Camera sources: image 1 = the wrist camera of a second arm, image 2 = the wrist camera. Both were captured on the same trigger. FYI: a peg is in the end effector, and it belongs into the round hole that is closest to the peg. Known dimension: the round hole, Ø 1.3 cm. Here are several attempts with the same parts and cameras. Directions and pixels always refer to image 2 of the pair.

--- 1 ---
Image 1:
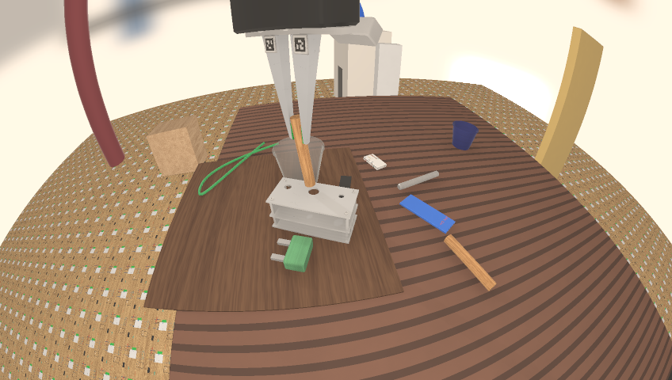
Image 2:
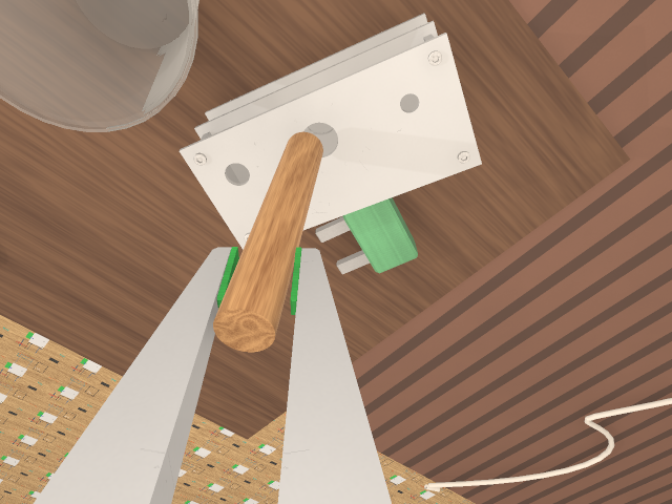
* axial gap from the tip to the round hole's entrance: 8 mm

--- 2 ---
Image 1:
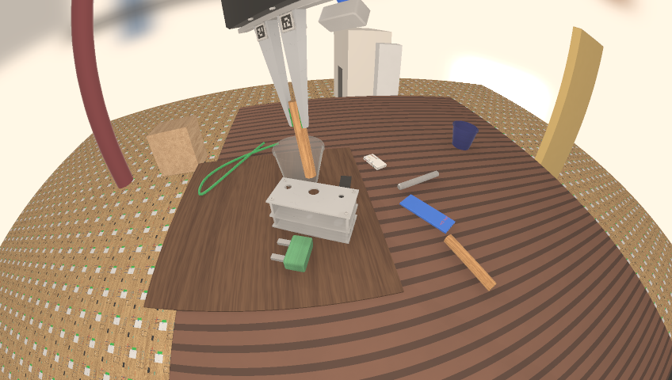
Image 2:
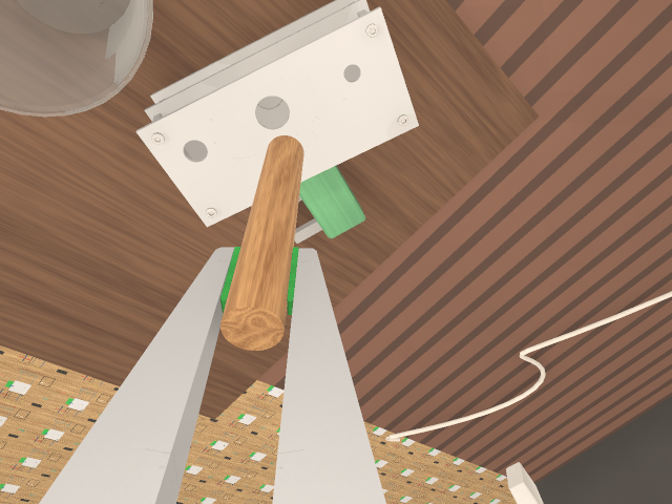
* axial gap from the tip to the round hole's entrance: 26 mm

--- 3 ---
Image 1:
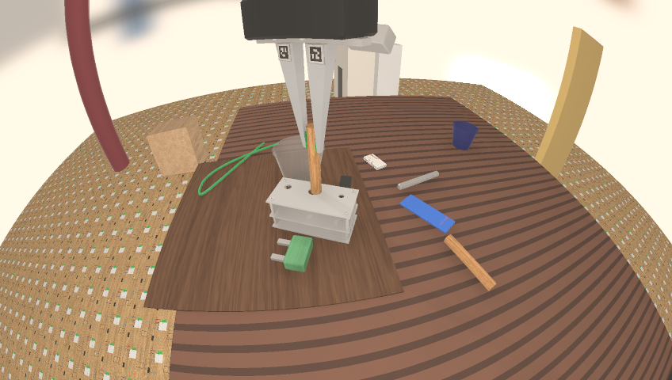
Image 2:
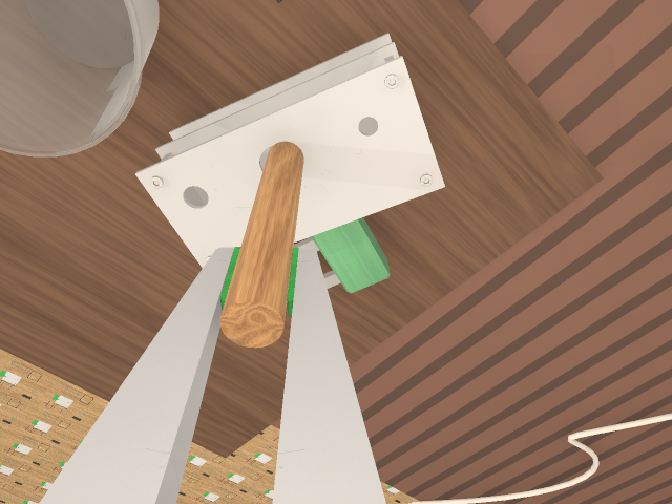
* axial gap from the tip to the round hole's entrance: 0 mm
